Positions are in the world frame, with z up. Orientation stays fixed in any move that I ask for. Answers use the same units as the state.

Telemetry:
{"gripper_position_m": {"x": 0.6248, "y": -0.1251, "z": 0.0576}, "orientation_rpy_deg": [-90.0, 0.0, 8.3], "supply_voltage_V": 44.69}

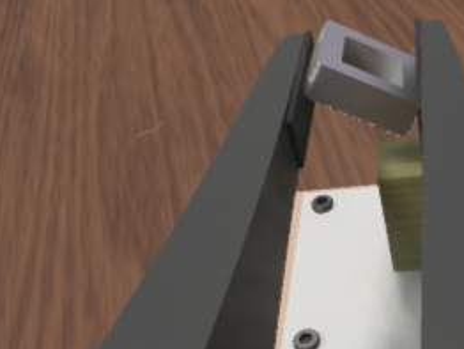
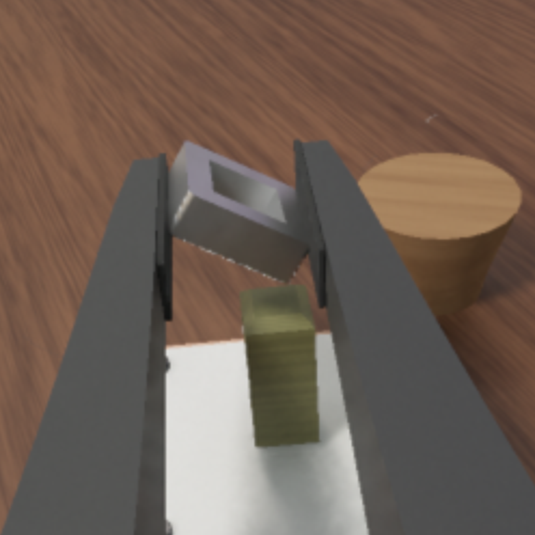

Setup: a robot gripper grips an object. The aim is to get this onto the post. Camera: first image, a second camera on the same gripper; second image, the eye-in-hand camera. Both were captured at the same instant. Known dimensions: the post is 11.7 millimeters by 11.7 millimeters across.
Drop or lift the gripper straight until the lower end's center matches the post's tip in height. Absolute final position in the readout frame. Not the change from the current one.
{"x": 0.6248, "y": -0.1251, "z": 0.0418}
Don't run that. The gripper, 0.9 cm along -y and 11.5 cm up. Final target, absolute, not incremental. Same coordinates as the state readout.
{"x": 0.6248, "y": -0.1341, "z": 0.1726}
